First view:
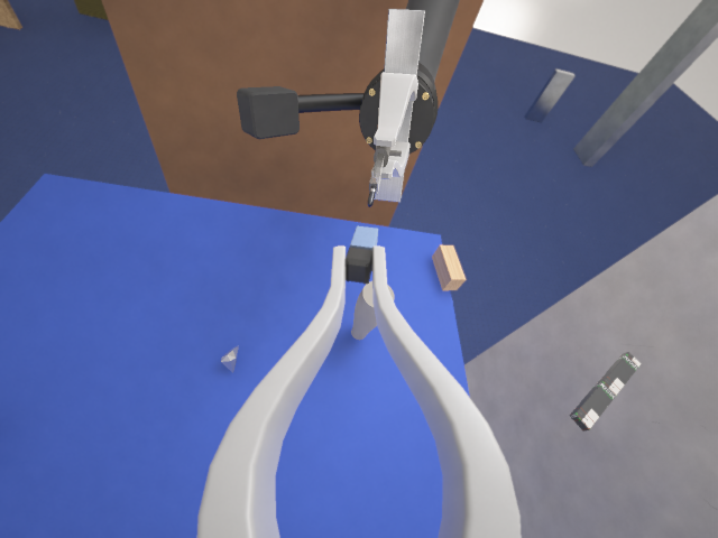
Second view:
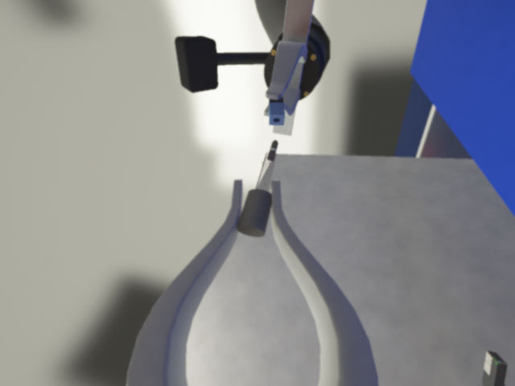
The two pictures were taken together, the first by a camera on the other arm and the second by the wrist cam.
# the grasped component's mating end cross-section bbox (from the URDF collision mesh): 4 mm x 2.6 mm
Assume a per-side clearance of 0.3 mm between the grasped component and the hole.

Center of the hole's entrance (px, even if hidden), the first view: [366, 237]
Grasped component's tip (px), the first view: [369, 205]
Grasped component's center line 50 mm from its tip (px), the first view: [382, 151]
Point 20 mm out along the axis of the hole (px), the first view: [373, 214]
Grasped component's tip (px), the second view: [275, 140]
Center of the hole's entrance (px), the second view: [276, 120]
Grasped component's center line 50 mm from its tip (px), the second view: [256, 208]
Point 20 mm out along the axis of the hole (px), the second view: [278, 138]
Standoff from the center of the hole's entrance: 25.0 mm
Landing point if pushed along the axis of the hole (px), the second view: [274, 116]
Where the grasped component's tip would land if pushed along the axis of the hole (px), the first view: [360, 233]

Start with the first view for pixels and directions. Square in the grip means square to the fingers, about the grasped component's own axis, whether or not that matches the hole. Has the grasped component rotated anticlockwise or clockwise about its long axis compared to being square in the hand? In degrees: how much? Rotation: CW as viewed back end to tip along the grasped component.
Hard to tell from this view: probably between 16 deg clockwise and 16 deg anticlockwise. I'd look again from closer, or from another side.

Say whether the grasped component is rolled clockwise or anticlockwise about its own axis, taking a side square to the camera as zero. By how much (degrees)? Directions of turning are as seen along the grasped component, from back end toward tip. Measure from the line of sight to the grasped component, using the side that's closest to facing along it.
Can't tell exactly from this view: probably between 21 deg clockwise and 10 deg anticlockwise. A closer look or another angle would help.

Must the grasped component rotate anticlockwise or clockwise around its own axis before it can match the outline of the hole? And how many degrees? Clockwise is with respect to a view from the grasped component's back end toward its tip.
Unclear from this view: probably between 19 deg clockwise and 12 deg anticlockwise. A closer look or another angle would help.

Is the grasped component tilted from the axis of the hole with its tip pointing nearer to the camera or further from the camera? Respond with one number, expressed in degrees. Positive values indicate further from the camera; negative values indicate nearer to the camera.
+12

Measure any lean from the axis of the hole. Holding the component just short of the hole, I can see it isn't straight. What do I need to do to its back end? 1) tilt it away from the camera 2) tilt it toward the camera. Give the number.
1

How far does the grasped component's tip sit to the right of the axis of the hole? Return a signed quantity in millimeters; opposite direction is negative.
-2.9

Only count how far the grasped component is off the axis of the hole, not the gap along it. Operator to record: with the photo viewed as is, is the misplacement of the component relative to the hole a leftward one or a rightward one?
Leftward

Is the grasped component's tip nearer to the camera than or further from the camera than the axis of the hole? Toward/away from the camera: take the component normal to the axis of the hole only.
Nearer

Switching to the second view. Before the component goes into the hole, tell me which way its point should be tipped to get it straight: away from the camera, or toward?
Toward

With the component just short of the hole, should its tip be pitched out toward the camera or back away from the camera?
Out toward the camera
